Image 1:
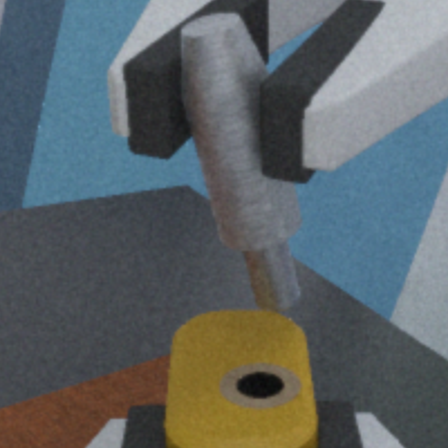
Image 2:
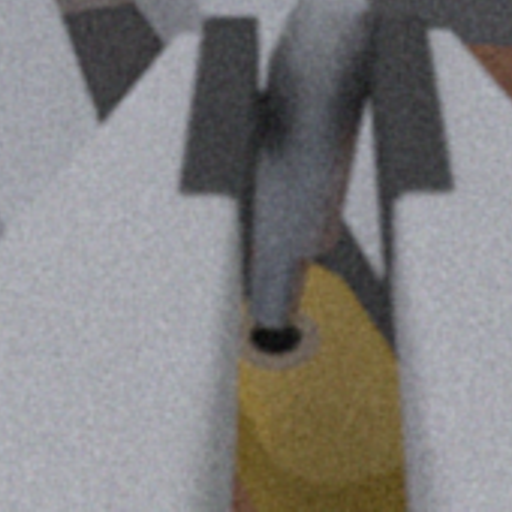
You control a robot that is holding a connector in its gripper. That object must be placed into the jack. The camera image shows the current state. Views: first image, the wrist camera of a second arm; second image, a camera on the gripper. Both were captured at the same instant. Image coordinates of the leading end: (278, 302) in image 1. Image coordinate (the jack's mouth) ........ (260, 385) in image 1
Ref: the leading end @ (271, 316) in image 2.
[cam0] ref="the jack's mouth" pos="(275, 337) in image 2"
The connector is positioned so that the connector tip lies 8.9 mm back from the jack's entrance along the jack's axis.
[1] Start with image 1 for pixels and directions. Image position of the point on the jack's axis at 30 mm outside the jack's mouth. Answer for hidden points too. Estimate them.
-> (257, 154)
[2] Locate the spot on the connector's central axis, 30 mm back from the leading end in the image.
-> (224, 78)
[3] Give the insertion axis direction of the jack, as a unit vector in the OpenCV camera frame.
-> [0.02, 0.94, 0.35]
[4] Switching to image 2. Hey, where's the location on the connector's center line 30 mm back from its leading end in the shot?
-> (322, 59)
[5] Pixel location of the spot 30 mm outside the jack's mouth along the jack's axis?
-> (280, 126)
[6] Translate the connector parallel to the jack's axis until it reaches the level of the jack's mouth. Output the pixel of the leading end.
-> (270, 372)
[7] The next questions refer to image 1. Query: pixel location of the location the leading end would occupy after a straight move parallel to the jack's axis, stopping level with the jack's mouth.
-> (279, 364)
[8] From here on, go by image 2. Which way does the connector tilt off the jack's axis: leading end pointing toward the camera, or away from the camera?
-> Toward
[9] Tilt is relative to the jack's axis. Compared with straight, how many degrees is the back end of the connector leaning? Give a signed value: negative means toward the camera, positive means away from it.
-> +10°
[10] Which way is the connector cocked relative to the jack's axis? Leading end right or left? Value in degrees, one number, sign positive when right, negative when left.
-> -8
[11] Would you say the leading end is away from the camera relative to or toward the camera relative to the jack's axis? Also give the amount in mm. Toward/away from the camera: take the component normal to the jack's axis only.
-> Toward, 5.3 mm
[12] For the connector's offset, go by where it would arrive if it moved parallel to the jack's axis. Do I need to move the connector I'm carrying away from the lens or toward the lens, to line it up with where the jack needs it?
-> I need to move it away from the lens.
